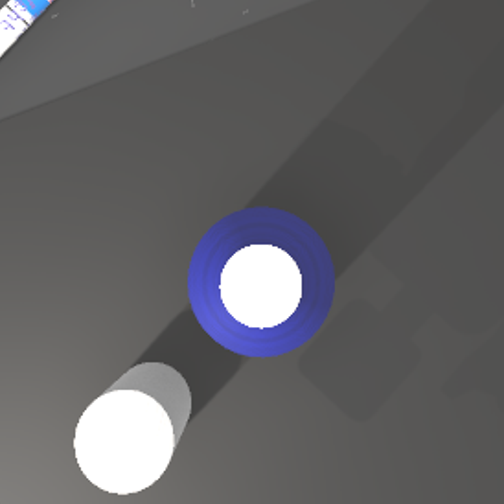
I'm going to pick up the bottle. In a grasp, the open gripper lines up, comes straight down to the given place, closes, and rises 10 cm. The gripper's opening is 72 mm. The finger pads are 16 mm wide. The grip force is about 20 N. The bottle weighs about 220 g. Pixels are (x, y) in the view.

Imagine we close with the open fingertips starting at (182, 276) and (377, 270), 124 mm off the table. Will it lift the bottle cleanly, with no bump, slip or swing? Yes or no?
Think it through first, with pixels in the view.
Way in: clear.
The fingers overlap it by 24 mm from their tips.
Width at the pads: 30 mm
Once gripped, the pads press on it about 20° from head-on.
Weight: about 220 g
Center of mass: (261, 277), 3 mm horizontally from the middle of where it's gripped
The pads can hold that.
Answer: Yes
